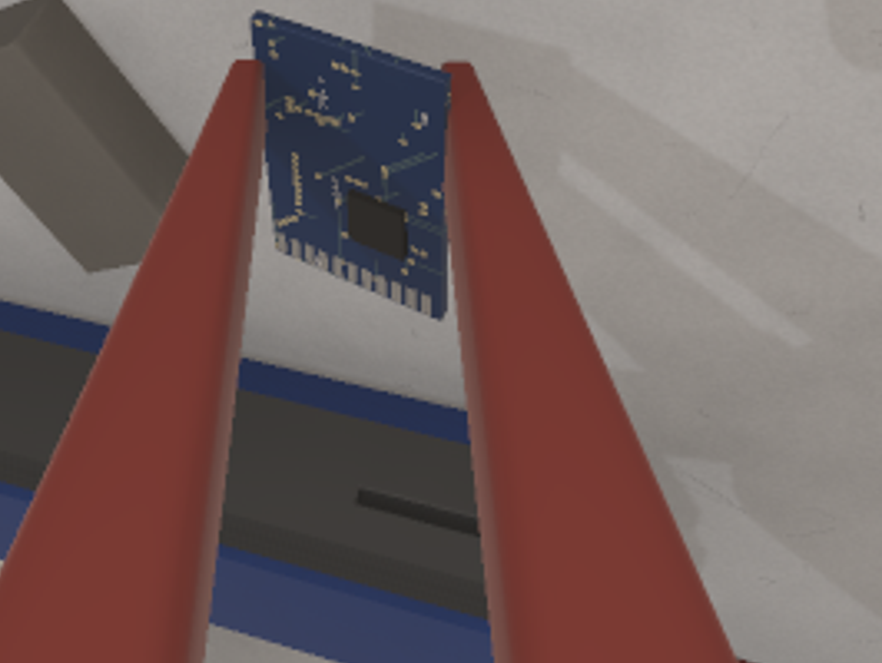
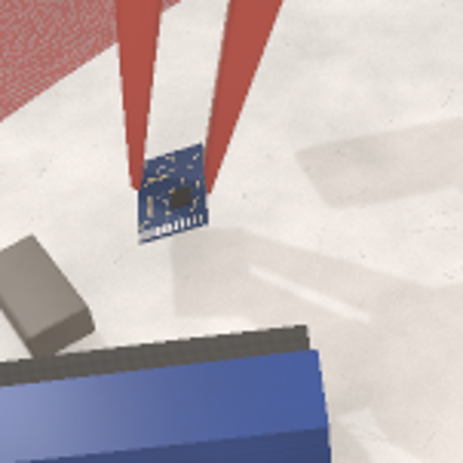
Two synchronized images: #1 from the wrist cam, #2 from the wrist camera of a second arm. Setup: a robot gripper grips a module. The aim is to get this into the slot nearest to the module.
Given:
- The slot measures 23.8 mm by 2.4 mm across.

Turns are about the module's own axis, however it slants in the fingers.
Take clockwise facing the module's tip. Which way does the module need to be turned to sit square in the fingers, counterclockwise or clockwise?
Clockwise
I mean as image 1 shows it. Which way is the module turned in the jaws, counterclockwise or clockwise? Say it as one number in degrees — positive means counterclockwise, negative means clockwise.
-27
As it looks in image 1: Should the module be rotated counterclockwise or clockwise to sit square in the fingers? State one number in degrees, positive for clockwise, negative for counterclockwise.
-27
